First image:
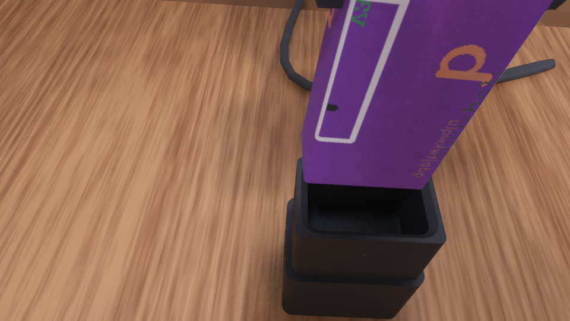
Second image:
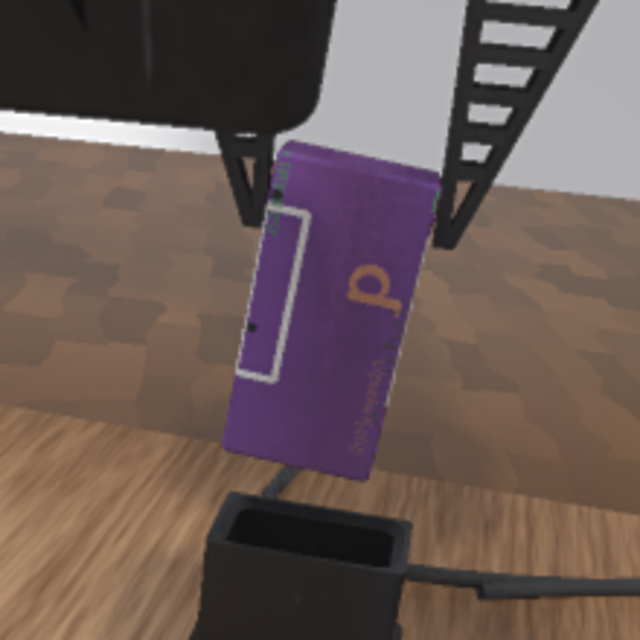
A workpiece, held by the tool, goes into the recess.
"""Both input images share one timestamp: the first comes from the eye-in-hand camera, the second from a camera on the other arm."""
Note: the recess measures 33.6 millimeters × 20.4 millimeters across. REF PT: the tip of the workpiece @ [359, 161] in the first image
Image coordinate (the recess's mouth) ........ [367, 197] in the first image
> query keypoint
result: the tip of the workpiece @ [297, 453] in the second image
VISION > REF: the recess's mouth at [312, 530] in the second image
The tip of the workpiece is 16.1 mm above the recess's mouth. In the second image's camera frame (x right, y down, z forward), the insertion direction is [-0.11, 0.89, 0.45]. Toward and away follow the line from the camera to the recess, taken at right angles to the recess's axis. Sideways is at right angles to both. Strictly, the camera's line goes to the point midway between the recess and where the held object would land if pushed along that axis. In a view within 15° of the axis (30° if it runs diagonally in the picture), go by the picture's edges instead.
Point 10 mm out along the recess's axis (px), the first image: [374, 176]
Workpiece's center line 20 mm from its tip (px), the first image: [384, 103]
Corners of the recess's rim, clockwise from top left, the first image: [307, 165], [419, 171], [433, 232], [308, 226]
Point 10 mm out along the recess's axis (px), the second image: [318, 485]
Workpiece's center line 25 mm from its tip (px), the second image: [324, 333]
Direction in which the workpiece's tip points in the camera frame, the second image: [-0.19, 0.87, 0.46]
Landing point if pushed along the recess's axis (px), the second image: [288, 526]
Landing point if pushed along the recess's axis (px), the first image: [349, 196]

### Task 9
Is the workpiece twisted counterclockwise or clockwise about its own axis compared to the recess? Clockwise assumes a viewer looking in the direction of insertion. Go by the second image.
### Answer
Counterclockwise

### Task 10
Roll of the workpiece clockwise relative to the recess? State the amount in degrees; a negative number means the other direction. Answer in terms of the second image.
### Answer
-3

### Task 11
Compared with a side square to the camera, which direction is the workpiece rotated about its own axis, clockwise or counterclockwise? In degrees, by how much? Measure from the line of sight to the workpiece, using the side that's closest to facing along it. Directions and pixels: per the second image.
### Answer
1 deg clockwise

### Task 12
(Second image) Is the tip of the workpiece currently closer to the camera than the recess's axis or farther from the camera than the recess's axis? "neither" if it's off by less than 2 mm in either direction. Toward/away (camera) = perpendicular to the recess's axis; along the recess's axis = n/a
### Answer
neither

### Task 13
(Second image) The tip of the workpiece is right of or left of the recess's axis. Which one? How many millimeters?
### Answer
5.1 mm left

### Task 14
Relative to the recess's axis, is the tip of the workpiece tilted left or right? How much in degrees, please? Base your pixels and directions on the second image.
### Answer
5 deg left

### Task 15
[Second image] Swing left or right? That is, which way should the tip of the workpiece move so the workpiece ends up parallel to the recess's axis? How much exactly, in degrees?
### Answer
5 deg right

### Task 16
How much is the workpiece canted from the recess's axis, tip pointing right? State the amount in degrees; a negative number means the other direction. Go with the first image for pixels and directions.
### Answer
-4

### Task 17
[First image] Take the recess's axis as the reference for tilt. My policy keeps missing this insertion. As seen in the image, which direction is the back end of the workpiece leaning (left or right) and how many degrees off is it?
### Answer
Right, 4 degrees
